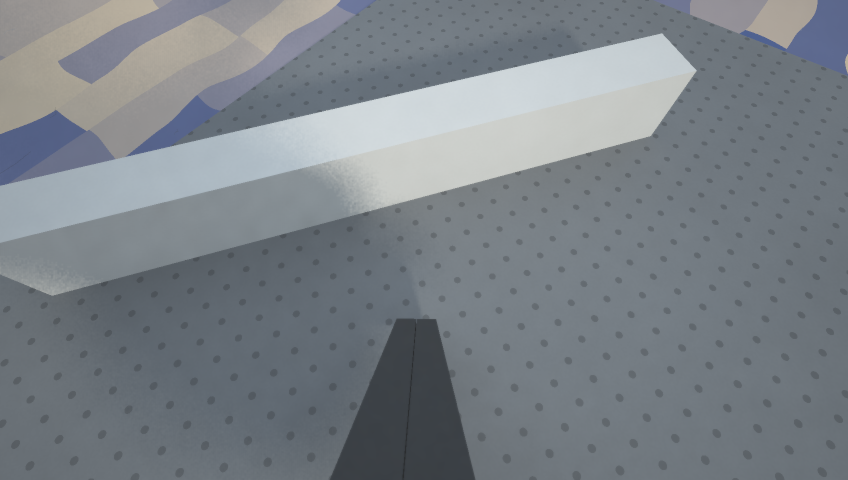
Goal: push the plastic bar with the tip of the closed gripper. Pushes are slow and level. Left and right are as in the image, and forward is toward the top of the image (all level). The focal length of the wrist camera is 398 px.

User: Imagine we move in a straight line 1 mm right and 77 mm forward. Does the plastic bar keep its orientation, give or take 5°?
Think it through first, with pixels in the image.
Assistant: The push goes from [416, 330] to [421, 126].
In the image, it goes mostly up.
The center of mass is at [368, 159]. Projected to the push's height, it's at [371, 173].
The push's line passes right of the center of mass.
Pushing up, right of the center of mass, turns it counterclockwise.
Answer: No
